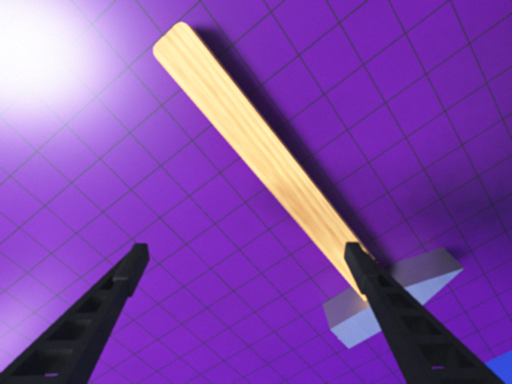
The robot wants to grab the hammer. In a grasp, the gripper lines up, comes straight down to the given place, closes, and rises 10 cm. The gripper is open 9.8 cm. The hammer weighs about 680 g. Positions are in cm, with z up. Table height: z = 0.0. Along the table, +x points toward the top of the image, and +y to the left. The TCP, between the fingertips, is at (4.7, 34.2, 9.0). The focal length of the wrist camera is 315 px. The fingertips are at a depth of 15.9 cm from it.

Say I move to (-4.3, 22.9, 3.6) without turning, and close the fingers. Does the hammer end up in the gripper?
No.

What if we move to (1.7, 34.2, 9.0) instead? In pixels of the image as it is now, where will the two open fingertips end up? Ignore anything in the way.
(156, 298) and (338, 296)

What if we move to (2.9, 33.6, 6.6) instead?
(175, 254) and (339, 253)

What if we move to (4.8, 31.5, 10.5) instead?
(200, 267) and (411, 265)

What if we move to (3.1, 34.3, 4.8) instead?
(169, 235) and (321, 234)
